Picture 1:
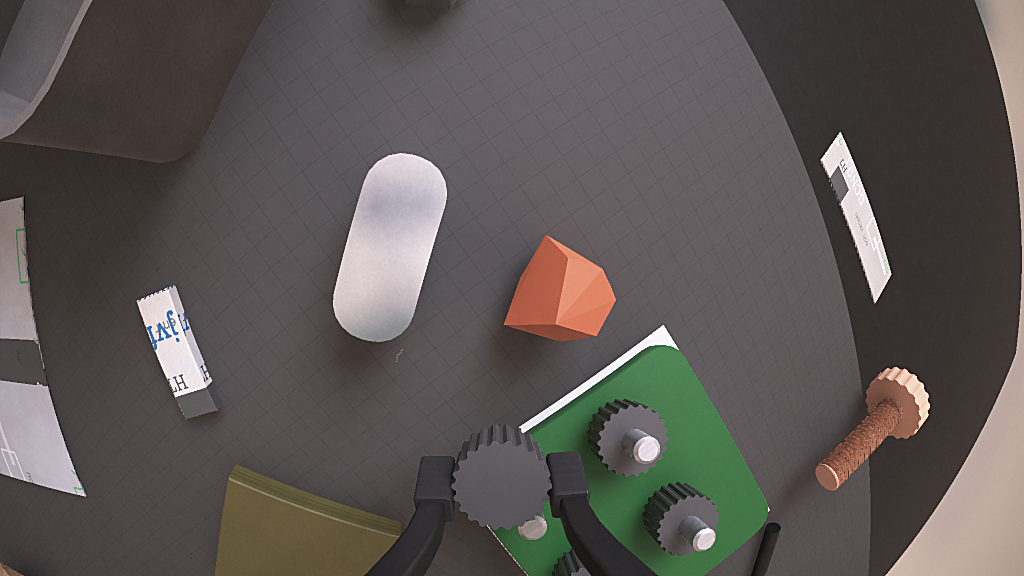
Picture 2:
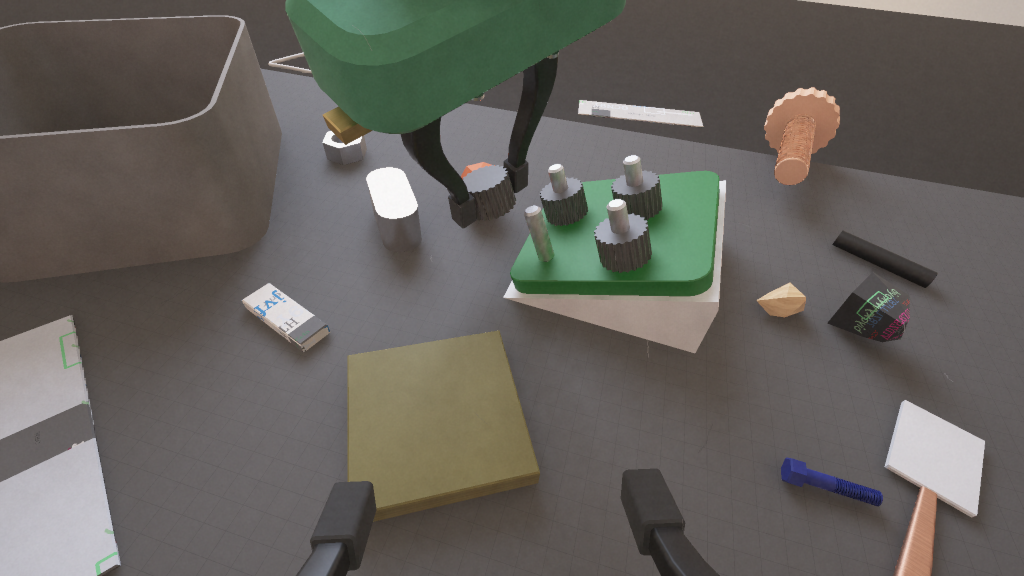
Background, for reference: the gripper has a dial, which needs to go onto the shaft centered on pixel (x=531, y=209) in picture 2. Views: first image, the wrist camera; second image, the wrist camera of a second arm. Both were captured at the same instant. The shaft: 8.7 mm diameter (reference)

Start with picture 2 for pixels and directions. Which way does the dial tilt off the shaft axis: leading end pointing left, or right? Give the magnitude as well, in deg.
left, 1 degree
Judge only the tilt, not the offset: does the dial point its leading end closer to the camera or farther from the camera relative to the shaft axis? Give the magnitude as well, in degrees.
farther, 3 degrees
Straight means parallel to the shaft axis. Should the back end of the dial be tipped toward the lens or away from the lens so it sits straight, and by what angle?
Away from the lens, 3°
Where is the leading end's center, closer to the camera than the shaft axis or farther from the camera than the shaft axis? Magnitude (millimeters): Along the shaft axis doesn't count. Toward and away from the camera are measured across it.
farther, 14.7 mm
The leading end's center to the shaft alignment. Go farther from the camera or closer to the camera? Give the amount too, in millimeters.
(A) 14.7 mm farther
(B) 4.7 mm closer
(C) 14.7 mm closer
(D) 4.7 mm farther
C
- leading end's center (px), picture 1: (500, 465)
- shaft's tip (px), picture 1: (532, 529)
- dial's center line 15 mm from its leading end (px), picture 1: (501, 484)
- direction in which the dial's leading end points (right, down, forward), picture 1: [-0.04, 0.06, 1.00]
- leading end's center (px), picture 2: (493, 206)
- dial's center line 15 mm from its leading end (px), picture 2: (484, 181)
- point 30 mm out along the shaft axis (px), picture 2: (513, 153)
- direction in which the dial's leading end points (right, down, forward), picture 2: [0.26, 0.71, 0.65]
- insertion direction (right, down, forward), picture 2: [0.29, 0.74, 0.60]
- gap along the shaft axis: 0.9 mm
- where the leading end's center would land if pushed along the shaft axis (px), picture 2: (493, 207)
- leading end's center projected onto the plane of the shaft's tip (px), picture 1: (500, 464)
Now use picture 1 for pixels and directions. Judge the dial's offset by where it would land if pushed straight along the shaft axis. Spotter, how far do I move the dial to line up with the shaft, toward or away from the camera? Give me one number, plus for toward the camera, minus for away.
-22.3 mm
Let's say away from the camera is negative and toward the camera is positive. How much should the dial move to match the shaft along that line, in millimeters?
-22.3 mm
